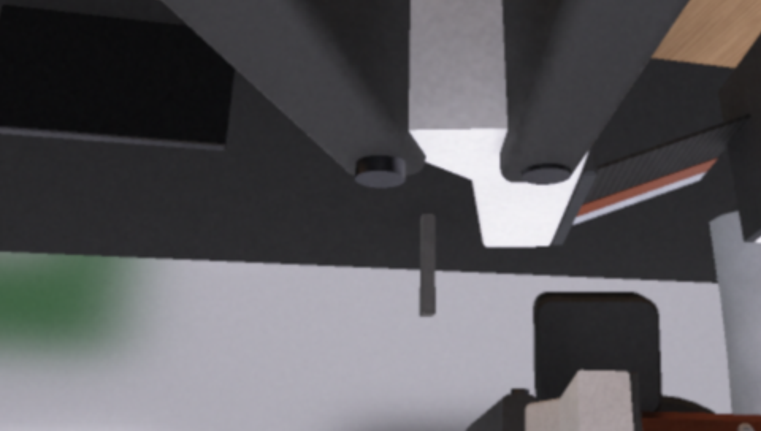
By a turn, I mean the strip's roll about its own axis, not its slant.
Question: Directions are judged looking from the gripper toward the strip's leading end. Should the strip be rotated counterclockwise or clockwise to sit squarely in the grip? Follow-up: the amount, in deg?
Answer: 19° clockwise
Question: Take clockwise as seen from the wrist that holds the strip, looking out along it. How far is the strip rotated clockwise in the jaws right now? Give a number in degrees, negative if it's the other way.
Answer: -19
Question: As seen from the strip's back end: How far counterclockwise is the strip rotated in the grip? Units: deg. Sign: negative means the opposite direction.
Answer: 19
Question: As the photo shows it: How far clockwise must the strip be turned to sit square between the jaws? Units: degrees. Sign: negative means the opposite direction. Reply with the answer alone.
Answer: 19
